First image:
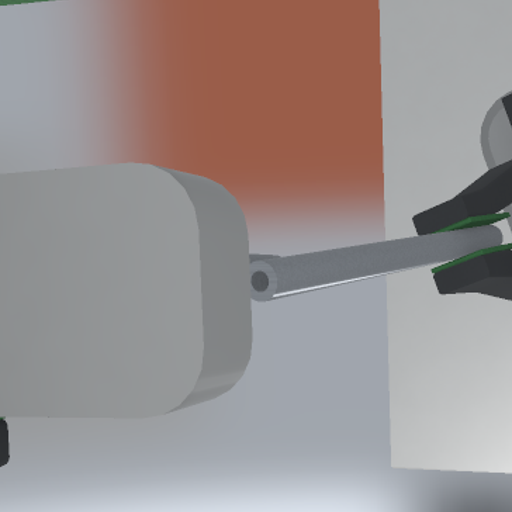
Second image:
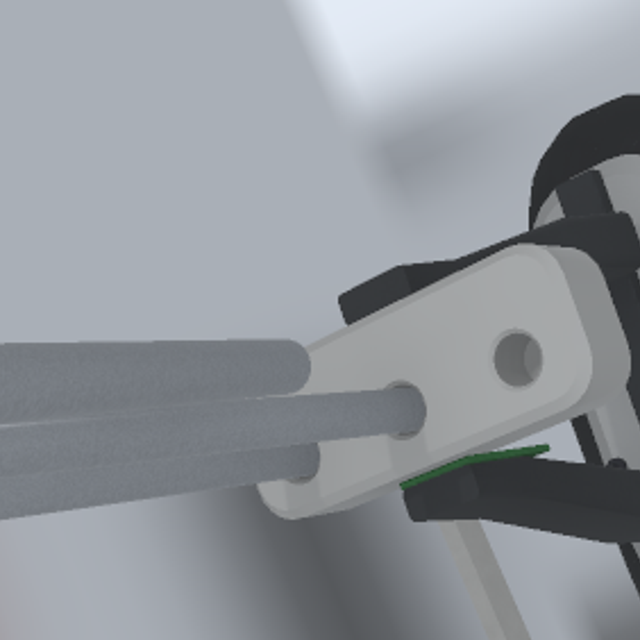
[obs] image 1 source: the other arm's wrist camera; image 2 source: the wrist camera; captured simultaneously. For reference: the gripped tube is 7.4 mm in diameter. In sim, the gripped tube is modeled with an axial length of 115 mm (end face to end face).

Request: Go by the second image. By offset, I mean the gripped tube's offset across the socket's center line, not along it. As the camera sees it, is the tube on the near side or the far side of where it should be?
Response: the far side
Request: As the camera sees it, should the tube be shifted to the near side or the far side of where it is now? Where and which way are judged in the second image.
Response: the near side
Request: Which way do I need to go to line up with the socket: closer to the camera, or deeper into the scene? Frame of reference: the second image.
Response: Closer to the camera.
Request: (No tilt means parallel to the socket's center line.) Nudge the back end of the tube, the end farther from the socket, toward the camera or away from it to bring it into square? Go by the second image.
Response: Away from it
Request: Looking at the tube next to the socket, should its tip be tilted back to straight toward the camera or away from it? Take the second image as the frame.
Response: Its tip should be tilted back toward the camera.
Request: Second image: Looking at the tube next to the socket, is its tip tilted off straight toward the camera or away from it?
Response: Its tip is tilted off away from the camera.
